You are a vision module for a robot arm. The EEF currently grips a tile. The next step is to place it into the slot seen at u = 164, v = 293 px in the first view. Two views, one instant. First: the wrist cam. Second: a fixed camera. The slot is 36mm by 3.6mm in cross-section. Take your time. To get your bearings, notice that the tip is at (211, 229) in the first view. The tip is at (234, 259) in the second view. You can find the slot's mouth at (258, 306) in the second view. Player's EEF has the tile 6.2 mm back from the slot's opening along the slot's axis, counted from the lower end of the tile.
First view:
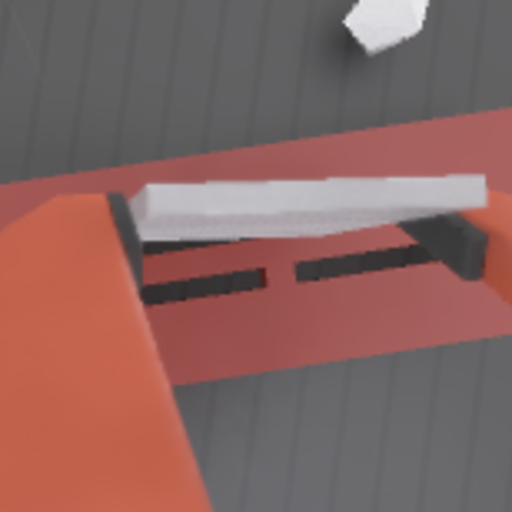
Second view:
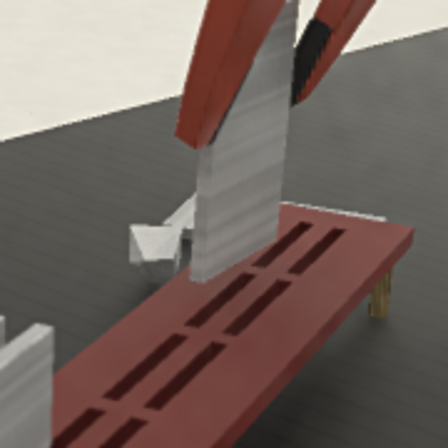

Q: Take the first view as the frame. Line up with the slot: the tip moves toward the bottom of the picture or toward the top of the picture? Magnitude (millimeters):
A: Down, 10.4 mm
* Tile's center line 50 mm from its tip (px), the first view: (299, 200)
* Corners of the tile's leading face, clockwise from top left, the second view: (189, 280), (264, 237), (276, 240), (202, 284)
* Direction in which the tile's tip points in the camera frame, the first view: [-0.01, 0.04, 1.00]
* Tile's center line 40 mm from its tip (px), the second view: (249, 83)
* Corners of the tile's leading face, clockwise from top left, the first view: (104, 223), (317, 217), (317, 236), (105, 242)
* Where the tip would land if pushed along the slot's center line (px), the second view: (232, 286)

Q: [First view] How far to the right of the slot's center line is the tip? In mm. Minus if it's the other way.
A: 7.1

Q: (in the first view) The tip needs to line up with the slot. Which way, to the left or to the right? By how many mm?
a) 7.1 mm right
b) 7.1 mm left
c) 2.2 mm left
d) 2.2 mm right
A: b
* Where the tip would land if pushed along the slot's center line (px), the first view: (204, 232)
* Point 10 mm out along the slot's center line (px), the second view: (261, 263)
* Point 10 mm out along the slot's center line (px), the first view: (172, 292)

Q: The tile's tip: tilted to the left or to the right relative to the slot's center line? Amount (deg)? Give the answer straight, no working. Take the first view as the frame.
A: 0°

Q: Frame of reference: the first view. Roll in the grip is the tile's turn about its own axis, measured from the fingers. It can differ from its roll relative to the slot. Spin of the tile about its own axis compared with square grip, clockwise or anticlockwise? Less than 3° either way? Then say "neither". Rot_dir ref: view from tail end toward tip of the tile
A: neither

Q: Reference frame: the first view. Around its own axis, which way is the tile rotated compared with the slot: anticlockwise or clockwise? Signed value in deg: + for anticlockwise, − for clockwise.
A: -7

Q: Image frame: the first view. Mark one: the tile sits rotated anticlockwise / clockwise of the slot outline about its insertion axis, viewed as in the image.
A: clockwise
